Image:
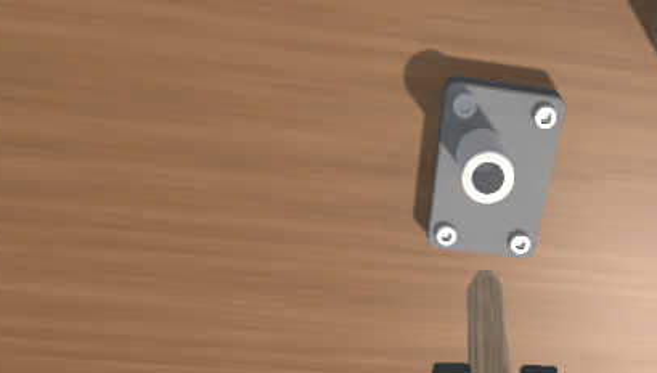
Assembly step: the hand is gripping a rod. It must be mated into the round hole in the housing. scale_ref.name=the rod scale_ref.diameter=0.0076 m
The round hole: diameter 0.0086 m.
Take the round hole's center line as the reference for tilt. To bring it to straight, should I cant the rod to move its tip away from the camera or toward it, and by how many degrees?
Tip away from the camera, 8°
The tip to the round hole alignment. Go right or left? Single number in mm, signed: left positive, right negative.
-6.2
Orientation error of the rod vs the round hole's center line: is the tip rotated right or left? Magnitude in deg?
6° right
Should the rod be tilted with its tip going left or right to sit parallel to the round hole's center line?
Left
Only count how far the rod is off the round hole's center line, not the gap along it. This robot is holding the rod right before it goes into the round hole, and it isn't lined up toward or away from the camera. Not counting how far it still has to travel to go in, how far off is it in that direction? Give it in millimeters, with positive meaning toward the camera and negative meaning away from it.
-1.2 mm
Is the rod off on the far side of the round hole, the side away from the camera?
Yes
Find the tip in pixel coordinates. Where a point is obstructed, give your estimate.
(484, 279)
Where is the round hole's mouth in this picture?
(487, 178)
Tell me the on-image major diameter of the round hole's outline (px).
33
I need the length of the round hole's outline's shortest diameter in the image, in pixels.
32
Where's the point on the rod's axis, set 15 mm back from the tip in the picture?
(487, 325)
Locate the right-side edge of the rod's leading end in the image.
(496, 277)
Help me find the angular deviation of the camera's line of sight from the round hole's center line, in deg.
20
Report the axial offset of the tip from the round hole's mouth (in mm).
52.7
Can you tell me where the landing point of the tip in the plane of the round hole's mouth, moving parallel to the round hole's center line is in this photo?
(466, 188)
